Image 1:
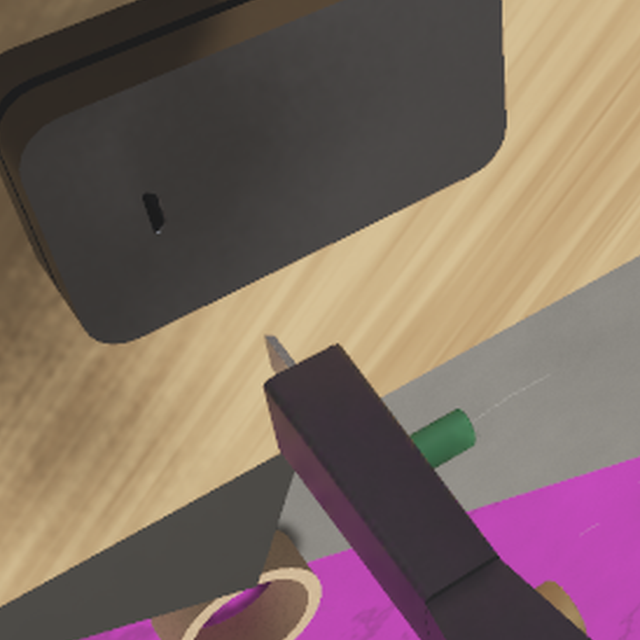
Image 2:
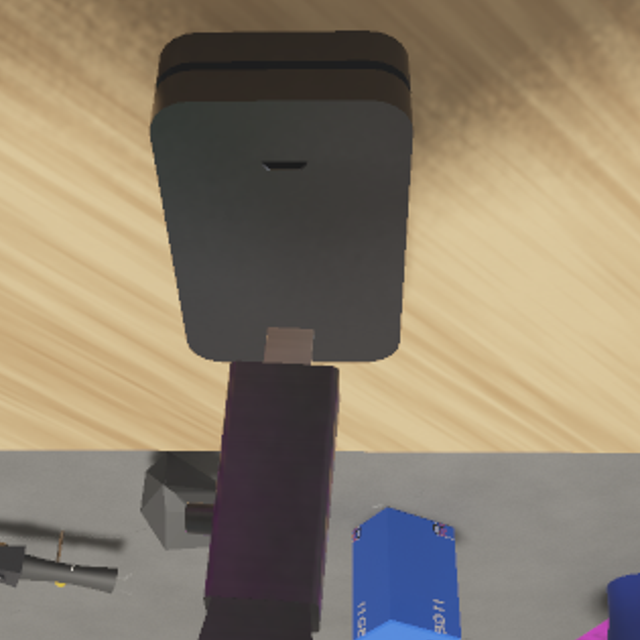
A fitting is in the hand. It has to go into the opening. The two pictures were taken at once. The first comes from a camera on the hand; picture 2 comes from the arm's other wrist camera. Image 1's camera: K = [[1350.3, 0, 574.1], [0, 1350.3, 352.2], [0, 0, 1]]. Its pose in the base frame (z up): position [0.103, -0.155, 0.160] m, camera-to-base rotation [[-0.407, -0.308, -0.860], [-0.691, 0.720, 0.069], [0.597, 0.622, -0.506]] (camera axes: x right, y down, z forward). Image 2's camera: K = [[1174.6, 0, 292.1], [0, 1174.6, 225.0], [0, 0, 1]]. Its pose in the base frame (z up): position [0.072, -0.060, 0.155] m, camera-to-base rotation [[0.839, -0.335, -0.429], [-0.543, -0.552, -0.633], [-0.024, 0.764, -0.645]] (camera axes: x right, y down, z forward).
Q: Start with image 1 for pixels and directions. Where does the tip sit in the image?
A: (272, 348)
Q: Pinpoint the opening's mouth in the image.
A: (155, 212)
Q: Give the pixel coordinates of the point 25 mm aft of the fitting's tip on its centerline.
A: (452, 589)
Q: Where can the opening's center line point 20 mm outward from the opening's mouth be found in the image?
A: (269, 359)
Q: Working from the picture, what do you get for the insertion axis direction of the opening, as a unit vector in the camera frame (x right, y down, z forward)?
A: [-0.60, -0.62, 0.51]
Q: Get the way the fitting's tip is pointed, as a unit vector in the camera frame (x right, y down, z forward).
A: [-0.59, -0.66, 0.46]
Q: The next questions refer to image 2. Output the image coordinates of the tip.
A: (290, 330)
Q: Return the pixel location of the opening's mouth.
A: (284, 166)
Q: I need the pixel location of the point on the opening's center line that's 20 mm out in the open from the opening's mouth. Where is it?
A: (278, 327)
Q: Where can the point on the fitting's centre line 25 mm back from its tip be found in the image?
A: (264, 596)
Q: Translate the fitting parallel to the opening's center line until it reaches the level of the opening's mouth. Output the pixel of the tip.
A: (295, 168)
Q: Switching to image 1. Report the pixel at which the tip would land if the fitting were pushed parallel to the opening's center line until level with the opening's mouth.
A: (156, 200)
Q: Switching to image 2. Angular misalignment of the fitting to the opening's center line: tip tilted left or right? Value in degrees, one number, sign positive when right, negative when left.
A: 3.2
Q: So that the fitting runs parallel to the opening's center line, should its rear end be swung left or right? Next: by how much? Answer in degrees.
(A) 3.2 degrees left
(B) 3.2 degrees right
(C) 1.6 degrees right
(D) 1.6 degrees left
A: B
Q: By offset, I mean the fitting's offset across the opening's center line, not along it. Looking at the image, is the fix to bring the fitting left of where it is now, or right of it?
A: The fix is to bring it left.
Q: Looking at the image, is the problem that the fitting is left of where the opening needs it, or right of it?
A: It's right of it.
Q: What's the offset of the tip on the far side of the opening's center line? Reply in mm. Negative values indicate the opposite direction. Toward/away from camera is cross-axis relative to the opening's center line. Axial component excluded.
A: 0.3
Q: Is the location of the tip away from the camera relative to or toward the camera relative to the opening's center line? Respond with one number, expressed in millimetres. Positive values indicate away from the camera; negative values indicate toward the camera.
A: 0.3
